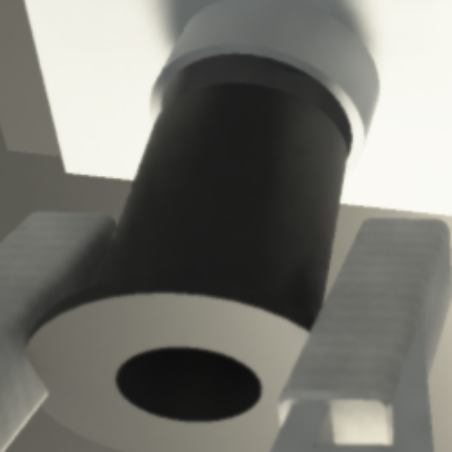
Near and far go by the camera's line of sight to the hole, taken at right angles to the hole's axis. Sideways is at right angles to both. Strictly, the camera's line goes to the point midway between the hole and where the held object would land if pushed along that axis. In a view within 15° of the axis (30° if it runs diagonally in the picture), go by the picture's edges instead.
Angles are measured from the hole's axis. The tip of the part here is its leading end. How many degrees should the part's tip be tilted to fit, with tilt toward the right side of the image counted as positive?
6°
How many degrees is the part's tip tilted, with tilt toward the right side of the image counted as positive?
-6°
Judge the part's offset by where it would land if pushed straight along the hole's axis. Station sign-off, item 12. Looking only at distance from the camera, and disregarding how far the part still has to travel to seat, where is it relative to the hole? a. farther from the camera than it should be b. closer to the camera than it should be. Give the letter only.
a
